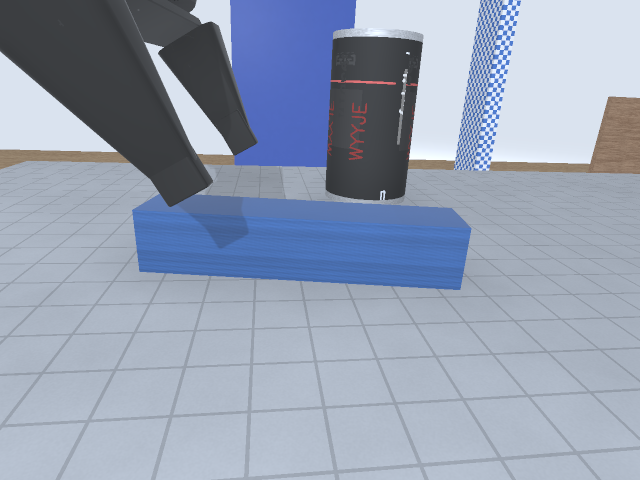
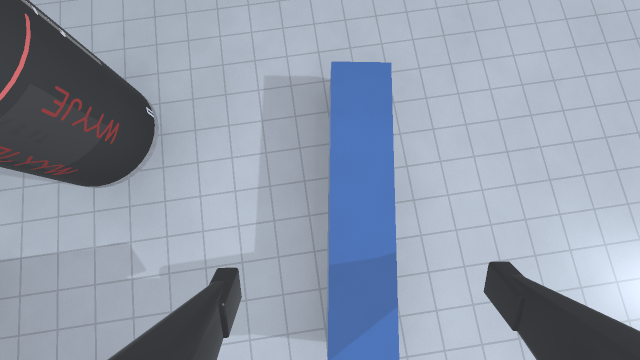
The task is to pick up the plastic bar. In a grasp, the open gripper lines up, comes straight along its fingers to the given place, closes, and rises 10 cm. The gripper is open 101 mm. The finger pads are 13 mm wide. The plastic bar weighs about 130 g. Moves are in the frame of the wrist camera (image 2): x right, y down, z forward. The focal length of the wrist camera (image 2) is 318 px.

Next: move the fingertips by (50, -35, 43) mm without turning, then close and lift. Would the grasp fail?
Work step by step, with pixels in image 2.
Open fingertips: (351, 194) and (535, 190)
Their height above the table: 12 mm
Way in: a finger hits the plastic bar at (353, 226).
Answer: Yes

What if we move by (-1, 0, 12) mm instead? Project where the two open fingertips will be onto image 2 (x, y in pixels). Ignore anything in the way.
(245, 273) and (469, 268)

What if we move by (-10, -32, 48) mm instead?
(244, 199) and (423, 195)
